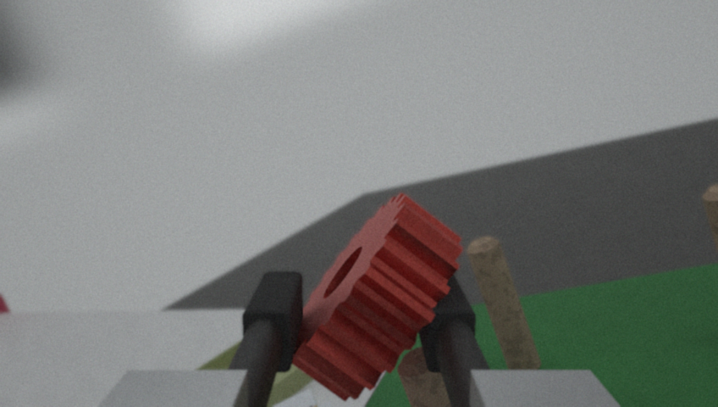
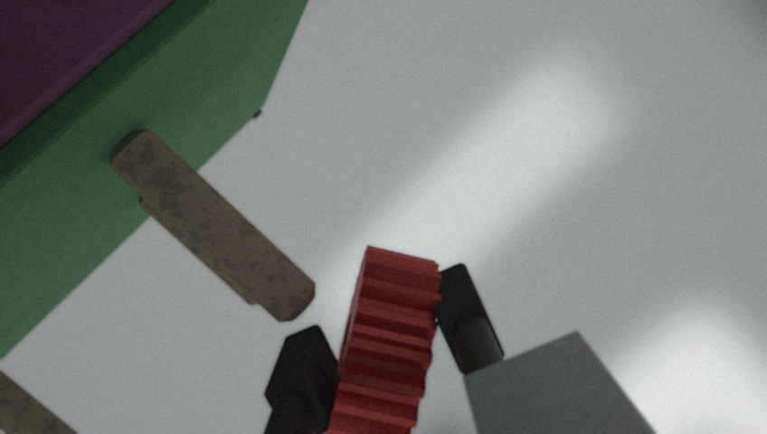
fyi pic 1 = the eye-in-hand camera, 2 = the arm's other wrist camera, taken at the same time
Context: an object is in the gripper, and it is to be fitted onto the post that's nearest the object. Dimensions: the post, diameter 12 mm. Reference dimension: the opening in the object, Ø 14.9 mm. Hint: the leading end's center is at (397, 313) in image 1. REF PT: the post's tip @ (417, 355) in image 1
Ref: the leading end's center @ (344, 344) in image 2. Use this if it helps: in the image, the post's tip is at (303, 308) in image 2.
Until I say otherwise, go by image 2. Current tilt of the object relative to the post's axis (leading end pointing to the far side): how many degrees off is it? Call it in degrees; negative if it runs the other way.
12

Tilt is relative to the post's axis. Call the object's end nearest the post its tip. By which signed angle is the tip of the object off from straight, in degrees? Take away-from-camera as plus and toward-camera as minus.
+12°

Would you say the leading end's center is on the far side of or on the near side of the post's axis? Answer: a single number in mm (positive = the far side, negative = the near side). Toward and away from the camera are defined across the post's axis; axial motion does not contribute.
-1.7

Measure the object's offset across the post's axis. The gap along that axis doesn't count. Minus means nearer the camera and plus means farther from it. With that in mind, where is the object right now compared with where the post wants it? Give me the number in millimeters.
-1.7 mm

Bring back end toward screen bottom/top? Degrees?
Toward screen bottom, 30°

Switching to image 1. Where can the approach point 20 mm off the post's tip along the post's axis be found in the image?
(389, 280)

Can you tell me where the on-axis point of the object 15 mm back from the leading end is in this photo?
(346, 275)

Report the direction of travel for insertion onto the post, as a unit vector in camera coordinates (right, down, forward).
[0.35, 0.92, 0.17]

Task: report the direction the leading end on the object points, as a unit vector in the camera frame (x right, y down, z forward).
[0.79, 0.60, 0.11]

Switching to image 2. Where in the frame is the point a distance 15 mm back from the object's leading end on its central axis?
(408, 358)

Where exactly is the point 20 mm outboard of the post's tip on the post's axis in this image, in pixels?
(366, 365)

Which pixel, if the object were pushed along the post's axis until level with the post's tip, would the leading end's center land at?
(304, 308)

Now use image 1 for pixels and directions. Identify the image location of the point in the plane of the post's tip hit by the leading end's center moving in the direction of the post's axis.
(415, 359)
